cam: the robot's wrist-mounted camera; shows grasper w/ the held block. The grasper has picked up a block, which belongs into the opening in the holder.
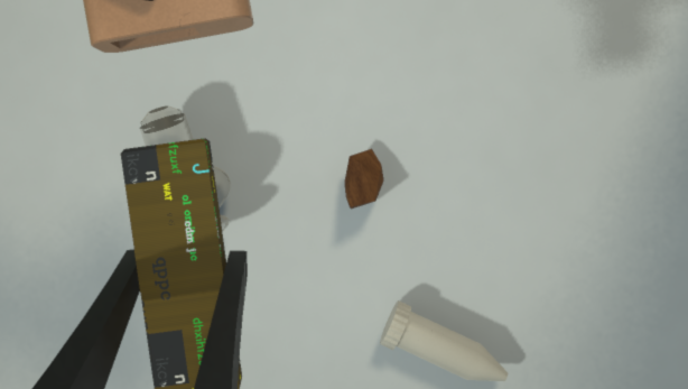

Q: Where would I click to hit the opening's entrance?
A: (156,38)
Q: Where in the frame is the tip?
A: (165,143)
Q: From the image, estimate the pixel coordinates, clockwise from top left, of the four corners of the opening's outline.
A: (109,42), (194,27), (200,34), (120,48)
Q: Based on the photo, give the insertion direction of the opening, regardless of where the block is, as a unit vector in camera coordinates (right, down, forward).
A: [-0.18, -0.98, 0.01]
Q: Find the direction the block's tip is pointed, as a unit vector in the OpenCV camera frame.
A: [-0.13, -0.99, -0.04]
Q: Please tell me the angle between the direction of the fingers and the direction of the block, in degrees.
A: 70
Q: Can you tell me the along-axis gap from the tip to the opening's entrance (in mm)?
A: 28.9
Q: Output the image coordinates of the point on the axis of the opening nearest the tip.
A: (174,143)
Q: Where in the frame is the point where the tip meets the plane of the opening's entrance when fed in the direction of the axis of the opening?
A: (146,33)
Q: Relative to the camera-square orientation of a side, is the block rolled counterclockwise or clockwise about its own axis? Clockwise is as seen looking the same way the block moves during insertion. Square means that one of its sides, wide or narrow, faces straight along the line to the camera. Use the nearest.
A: Counterclockwise
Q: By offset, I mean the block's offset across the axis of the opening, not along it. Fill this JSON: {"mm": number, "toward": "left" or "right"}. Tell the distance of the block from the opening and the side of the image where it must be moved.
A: {"mm": 2.3, "toward": "right"}
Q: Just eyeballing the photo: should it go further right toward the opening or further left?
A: It should go further right.
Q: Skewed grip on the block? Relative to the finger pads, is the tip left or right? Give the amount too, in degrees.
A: 8° left
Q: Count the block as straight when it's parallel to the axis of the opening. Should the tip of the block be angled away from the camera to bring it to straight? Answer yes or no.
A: yes
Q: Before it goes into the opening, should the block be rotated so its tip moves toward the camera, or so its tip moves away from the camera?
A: It should be rotated so its tip moves away from the camera.
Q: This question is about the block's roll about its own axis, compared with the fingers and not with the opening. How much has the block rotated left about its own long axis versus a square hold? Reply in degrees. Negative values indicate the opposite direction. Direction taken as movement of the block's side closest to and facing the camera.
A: -1
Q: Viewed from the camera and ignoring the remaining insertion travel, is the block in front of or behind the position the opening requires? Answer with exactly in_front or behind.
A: in_front
